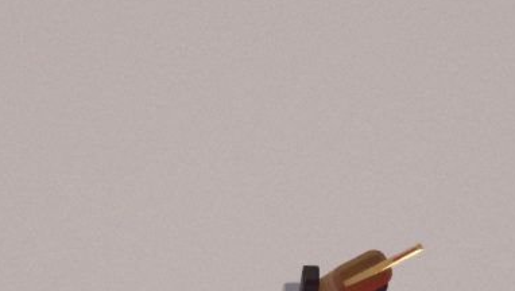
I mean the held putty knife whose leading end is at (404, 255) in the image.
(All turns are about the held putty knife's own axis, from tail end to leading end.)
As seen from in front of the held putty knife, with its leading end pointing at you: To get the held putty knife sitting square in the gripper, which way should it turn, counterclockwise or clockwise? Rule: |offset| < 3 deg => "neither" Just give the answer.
Clockwise
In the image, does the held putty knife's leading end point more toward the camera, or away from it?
Toward
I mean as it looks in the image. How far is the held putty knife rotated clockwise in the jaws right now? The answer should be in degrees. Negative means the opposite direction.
-29
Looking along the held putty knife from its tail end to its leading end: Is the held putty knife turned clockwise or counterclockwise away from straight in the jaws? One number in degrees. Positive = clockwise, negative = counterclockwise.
+29
